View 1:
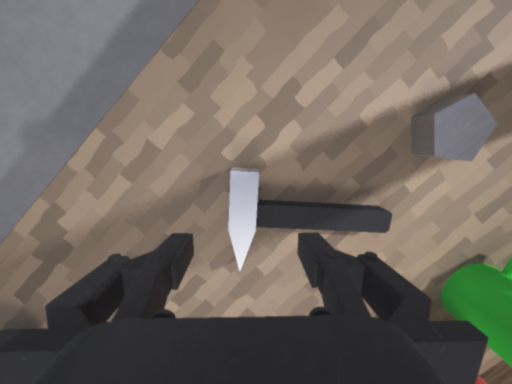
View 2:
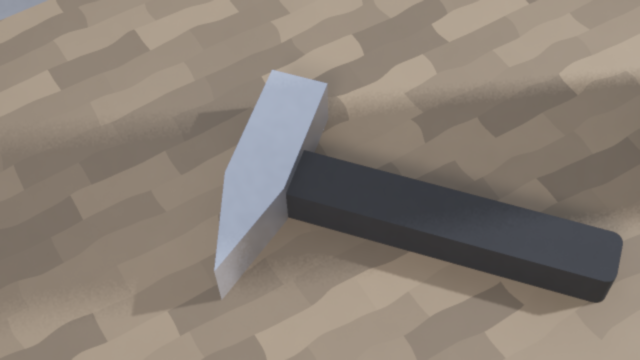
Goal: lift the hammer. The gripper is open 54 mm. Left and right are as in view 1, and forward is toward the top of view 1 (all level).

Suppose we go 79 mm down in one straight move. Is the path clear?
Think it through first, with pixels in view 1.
Path of the gripper's tip: (246, 243) to (247, 202)
Height above the table: 136 mm to 56 mm
Nothing is in the way.
Answer: Yes.
